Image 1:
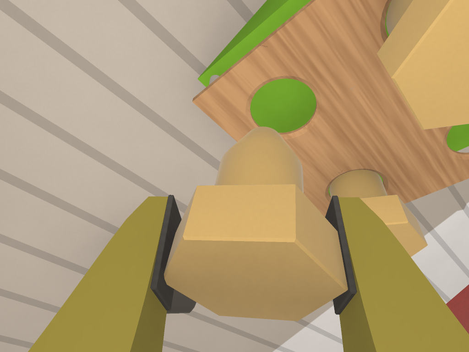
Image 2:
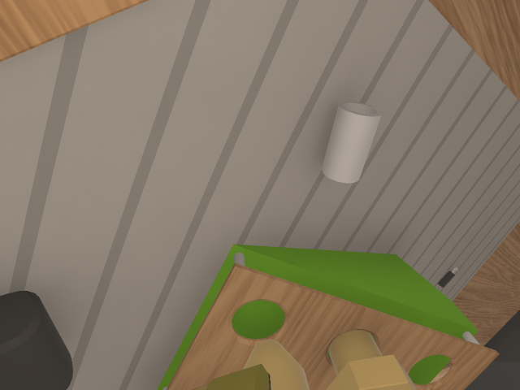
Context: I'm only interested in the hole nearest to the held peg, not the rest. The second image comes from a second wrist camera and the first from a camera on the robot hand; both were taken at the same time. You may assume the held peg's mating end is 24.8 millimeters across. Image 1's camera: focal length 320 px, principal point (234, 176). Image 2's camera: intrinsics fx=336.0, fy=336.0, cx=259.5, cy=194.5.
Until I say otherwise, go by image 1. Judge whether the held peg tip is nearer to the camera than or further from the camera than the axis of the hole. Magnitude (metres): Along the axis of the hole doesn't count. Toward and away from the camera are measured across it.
nearer, 0.0056 m
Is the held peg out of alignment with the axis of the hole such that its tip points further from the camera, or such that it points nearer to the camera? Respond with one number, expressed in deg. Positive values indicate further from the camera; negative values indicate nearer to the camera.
1.3
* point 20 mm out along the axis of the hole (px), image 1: (287, 143)
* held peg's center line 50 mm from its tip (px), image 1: (249, 283)
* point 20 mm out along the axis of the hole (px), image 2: (264, 358)
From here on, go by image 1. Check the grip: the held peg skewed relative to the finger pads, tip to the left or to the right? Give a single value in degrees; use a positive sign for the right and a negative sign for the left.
5.1
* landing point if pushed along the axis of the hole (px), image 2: (260, 307)
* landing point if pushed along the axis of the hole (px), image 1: (262, 100)
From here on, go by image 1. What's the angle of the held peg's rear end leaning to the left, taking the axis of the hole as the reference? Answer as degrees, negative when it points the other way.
4.9
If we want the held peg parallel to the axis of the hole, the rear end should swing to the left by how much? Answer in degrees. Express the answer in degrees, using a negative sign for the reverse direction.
-4.9
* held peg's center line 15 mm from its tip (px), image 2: (272, 382)
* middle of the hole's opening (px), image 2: (258, 323)
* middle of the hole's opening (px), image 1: (283, 110)
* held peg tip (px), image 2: (267, 350)
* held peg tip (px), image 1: (263, 141)
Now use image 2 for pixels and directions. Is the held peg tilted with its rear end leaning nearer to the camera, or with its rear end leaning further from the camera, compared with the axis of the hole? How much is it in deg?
nearer, 5.0°
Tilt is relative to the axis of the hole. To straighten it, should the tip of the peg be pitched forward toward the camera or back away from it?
The tip should be pitched forward toward the camera.
